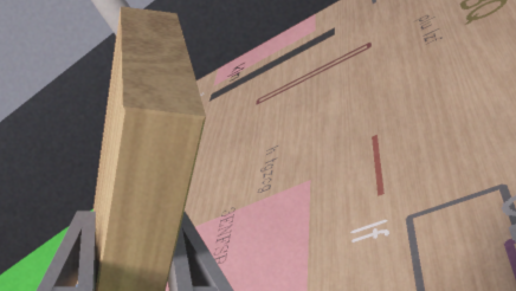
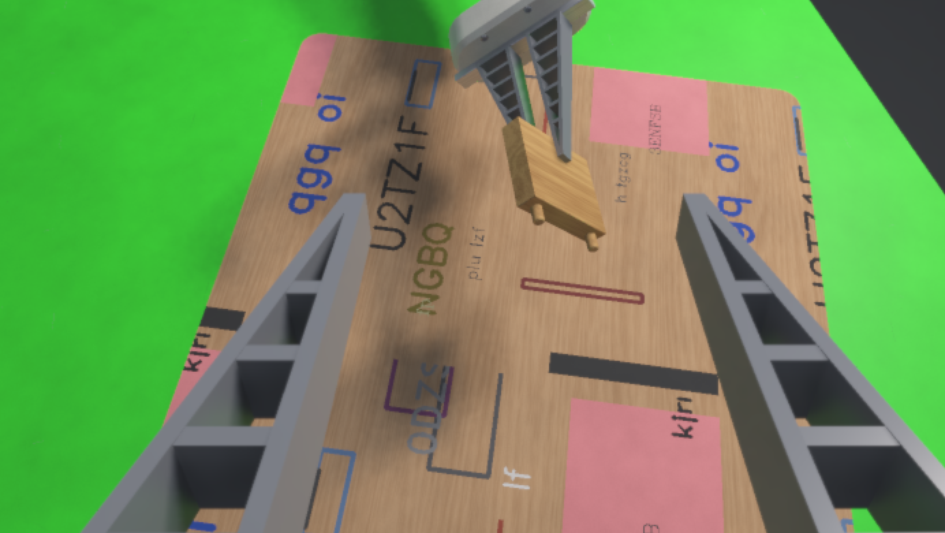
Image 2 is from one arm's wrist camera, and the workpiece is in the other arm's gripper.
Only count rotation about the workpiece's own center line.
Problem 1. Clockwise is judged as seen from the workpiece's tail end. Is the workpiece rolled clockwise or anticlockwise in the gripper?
Clockwise
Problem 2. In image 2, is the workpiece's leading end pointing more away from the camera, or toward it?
Toward
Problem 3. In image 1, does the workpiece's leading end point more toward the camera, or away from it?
Away
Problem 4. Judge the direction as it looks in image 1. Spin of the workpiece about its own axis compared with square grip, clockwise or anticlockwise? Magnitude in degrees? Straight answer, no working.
7° clockwise
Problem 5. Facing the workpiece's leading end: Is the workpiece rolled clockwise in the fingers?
No
